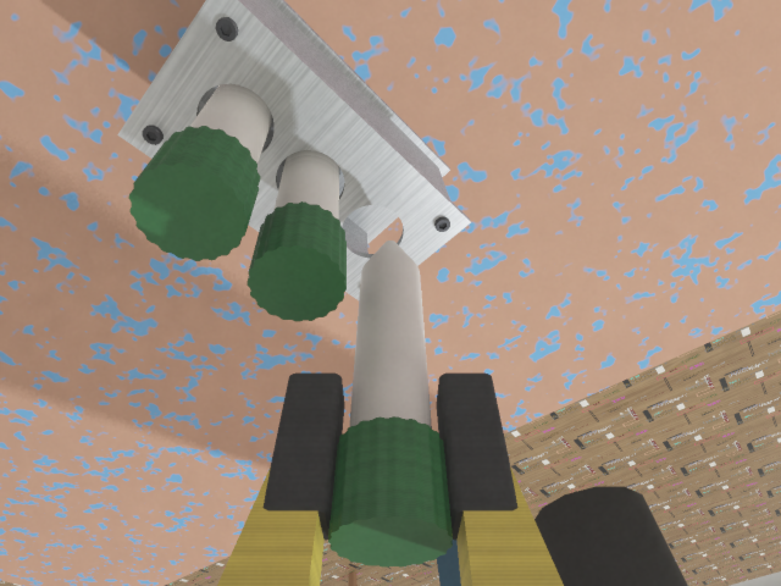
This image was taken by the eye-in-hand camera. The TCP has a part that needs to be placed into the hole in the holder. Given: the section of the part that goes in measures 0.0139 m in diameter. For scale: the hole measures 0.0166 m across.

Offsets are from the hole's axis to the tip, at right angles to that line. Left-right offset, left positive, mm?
-4.3 mm

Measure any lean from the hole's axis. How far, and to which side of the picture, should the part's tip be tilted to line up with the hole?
4° to the left

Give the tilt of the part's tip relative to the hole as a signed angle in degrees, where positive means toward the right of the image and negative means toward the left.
+4°
